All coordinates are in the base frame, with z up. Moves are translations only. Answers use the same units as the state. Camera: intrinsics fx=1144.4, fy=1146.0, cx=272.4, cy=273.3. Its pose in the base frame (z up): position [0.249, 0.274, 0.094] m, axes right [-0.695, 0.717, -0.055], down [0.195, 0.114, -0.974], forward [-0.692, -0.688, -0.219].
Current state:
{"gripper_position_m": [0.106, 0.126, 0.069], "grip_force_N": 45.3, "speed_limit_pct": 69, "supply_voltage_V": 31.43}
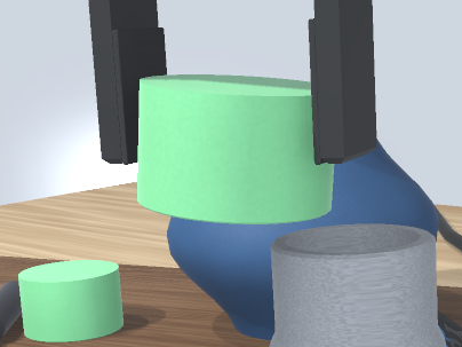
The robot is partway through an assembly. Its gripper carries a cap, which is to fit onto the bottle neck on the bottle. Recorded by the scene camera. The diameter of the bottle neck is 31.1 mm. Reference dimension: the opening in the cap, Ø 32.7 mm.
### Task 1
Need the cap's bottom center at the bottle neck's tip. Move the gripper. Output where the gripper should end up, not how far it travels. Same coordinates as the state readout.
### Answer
[0.087, 0.137, 0.060]
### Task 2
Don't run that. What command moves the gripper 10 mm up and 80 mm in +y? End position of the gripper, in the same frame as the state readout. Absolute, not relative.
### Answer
[0.106, 0.206, 0.079]
